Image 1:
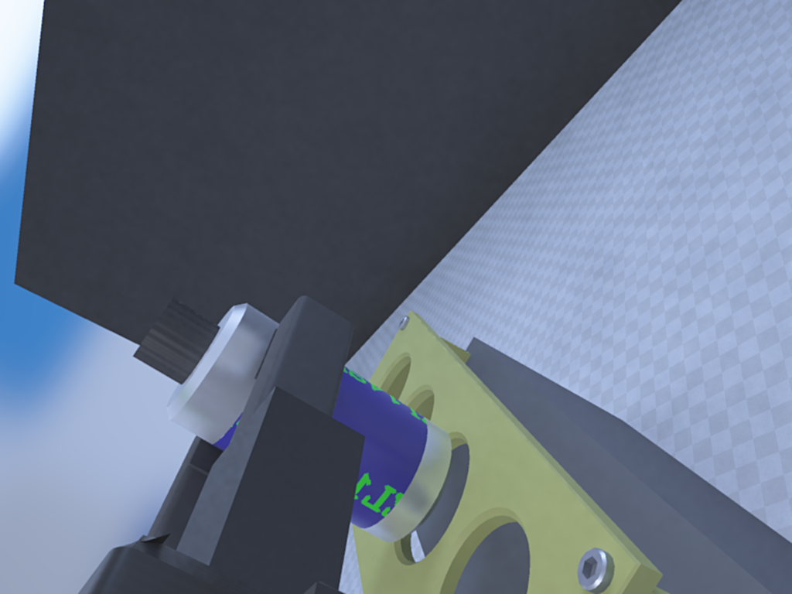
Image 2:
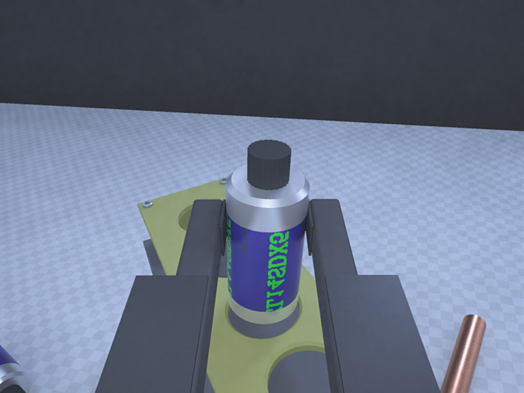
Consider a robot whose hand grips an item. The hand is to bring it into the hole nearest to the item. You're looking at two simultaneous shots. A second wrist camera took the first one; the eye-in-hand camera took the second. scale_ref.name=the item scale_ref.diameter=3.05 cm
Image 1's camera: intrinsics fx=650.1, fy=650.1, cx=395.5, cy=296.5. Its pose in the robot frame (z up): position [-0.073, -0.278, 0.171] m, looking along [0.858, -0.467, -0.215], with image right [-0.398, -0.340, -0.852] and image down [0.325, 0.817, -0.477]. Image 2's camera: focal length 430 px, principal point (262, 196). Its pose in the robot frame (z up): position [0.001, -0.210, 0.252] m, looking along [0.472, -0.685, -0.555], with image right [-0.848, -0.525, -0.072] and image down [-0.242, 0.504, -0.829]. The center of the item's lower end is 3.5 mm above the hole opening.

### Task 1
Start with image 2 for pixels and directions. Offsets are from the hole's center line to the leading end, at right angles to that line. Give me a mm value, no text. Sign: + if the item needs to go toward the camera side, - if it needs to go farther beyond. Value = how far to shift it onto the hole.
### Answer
1.0
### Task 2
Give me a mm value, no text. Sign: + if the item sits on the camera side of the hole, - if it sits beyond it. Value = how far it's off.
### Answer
-1.0
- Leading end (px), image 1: (418, 486)
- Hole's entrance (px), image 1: (430, 495)
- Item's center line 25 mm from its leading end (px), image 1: (336, 437)
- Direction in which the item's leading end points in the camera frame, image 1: [0.79, 0.55, 0.26]
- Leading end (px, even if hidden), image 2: (262, 299)
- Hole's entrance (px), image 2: (263, 306)
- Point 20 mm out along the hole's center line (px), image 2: (259, 273)
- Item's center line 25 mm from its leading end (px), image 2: (264, 256)
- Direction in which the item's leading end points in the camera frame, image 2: [-0.03, 0.83, 0.55]
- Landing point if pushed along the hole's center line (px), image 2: (263, 304)
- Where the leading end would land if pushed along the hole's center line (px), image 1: (430, 492)
